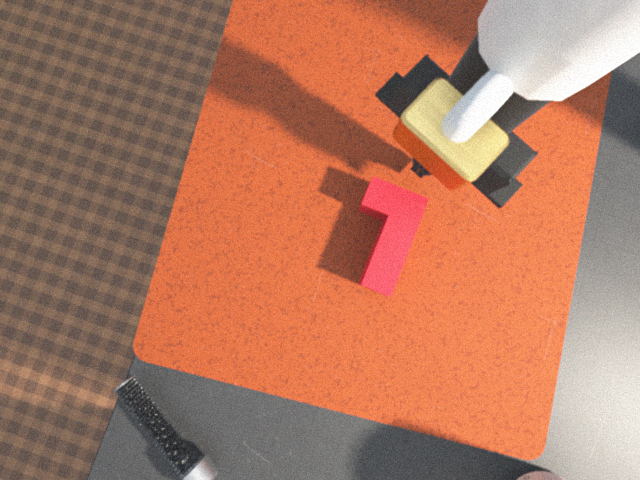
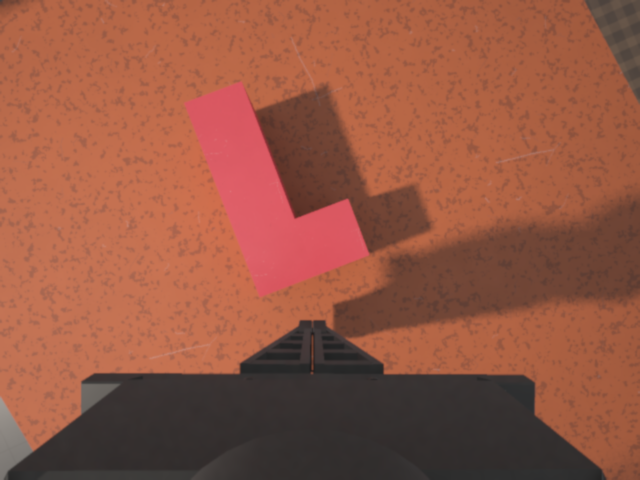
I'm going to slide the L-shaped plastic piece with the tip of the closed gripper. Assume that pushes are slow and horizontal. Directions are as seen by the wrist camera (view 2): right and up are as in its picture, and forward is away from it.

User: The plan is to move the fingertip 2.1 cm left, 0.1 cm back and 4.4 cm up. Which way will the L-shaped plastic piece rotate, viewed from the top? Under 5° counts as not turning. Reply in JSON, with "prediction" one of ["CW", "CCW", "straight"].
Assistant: {"prediction": "CW"}

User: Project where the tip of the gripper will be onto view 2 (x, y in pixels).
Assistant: (269, 250)
